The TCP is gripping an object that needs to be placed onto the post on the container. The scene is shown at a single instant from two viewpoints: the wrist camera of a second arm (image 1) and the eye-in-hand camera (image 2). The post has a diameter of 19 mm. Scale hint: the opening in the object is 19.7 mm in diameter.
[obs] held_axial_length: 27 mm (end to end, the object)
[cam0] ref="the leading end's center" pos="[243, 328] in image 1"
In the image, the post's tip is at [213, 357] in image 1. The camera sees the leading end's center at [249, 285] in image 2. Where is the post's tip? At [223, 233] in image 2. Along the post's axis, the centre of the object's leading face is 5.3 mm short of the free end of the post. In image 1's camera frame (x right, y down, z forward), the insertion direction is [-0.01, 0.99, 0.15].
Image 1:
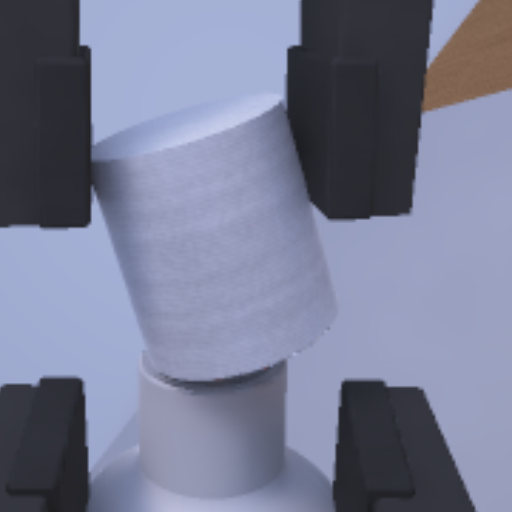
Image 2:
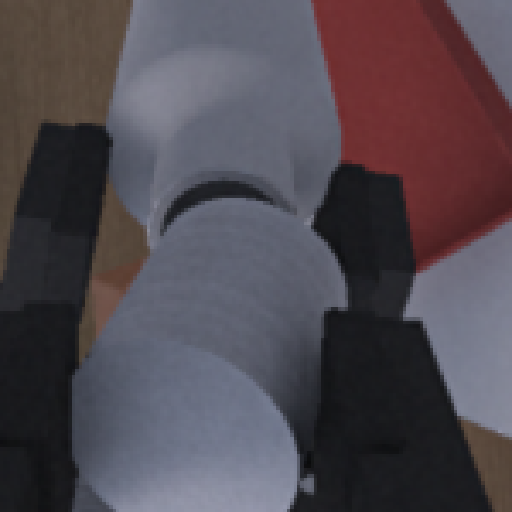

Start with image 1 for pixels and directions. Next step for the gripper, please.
Tilt the object's tail end 17° right, pivoting on its leading end. Shift the object 3.8 mm left and 3.1 mm farther from the camera. Then guide it straight on.
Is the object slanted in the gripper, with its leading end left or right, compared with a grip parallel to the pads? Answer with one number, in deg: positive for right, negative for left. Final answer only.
17
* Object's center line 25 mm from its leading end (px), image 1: [186, 136]
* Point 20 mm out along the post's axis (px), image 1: [214, 205]
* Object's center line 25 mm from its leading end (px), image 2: [182, 434]
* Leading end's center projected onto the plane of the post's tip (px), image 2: [248, 259]
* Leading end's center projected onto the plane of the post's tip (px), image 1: [243, 368]
